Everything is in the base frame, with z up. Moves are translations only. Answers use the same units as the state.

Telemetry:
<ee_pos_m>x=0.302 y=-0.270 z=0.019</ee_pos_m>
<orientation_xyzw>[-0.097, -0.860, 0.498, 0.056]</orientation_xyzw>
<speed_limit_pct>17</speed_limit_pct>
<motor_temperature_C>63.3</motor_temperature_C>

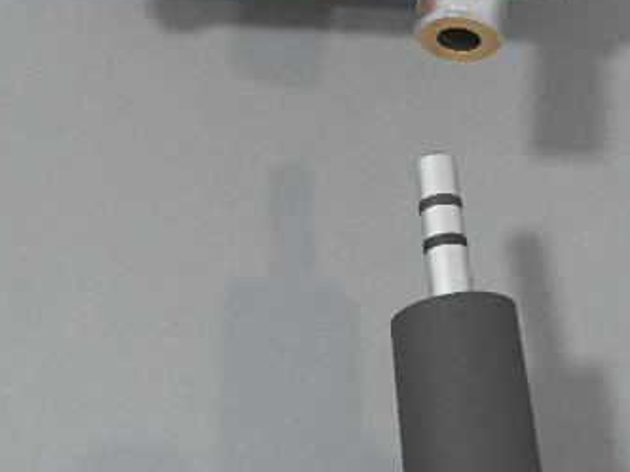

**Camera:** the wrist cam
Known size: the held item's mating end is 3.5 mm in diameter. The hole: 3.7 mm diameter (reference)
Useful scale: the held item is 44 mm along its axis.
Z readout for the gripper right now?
0.019
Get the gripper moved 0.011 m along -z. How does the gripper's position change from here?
x=0.000 y=0.000 z=-0.011
